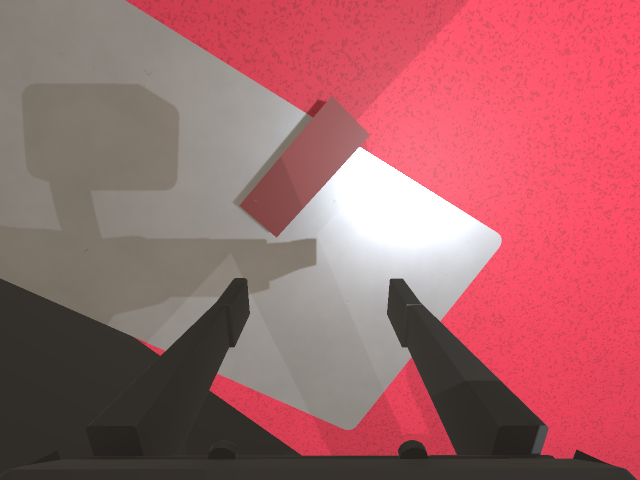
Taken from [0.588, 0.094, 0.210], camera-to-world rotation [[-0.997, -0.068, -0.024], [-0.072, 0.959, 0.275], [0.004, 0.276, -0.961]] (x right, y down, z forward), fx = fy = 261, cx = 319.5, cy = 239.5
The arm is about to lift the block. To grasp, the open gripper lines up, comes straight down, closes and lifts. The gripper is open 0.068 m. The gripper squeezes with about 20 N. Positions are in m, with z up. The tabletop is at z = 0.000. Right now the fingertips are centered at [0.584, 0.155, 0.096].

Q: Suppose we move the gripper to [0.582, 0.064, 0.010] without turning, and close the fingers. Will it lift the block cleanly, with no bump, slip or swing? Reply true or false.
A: false

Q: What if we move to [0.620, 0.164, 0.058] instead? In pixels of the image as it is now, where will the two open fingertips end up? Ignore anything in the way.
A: [207, 276] and [315, 276]

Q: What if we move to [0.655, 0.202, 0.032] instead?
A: [177, 305] and [266, 305]

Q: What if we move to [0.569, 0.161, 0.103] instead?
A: [277, 317] and [421, 318]

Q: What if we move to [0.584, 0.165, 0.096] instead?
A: [248, 314] and [385, 314]

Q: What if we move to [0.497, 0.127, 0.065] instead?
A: [413, 236] and [530, 236]

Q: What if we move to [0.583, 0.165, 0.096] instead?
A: [250, 313] and [386, 313]

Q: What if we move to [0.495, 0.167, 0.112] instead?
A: [439, 351] and [590, 351]

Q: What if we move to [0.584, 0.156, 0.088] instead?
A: [252, 290] and [383, 290]
